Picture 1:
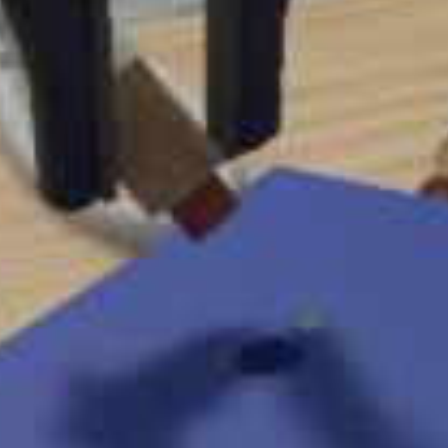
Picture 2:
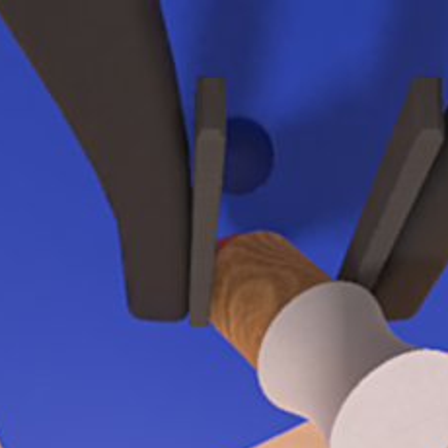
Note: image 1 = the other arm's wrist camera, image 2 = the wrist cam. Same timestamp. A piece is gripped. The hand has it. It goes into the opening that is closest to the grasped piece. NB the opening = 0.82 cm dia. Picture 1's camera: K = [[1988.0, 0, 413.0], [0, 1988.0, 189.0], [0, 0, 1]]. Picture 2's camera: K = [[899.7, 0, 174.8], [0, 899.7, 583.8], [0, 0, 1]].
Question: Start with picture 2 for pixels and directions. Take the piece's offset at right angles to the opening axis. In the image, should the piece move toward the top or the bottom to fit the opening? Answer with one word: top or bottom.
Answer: top
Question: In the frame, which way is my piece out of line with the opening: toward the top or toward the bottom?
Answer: bottom
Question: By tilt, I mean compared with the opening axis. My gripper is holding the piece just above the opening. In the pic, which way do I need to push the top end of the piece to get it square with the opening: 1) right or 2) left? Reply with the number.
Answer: 2
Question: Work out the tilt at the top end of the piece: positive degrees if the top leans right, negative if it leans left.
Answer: +23°
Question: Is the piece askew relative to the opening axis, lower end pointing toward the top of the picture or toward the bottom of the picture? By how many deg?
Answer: 25° up
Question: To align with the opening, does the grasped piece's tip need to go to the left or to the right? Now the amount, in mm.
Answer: 1.0 mm right
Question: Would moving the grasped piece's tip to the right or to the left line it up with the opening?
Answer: Right
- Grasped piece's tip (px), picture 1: [217, 223]
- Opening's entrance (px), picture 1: [270, 355]
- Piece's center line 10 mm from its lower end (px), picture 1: [160, 155]
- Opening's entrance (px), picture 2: [238, 155]
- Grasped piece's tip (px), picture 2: [230, 265]
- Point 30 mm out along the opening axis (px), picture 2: [251, 85]
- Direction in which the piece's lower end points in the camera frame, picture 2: [-0.36, -0.62, 0.69]
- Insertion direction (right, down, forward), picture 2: [0.03, -0.26, 0.96]
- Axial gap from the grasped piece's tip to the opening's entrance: 11.1 mm
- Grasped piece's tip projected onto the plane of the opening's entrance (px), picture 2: [228, 273]
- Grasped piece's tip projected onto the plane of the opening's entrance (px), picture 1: [230, 308]
